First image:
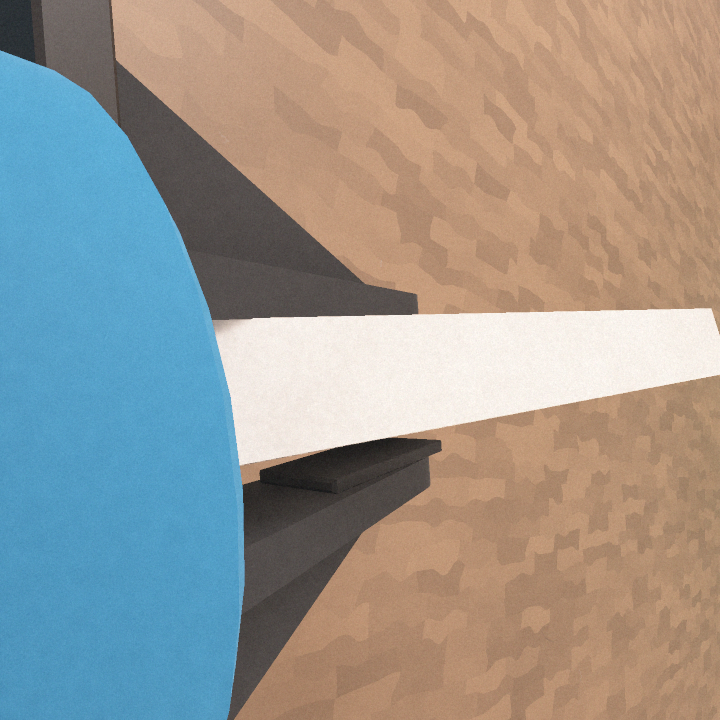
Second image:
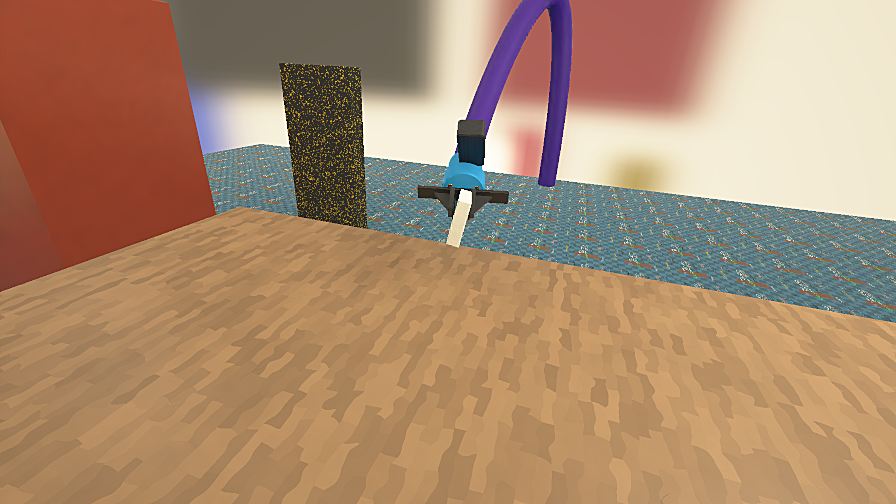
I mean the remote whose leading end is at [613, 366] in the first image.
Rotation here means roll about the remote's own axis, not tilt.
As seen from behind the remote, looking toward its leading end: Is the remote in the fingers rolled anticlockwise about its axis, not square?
yes
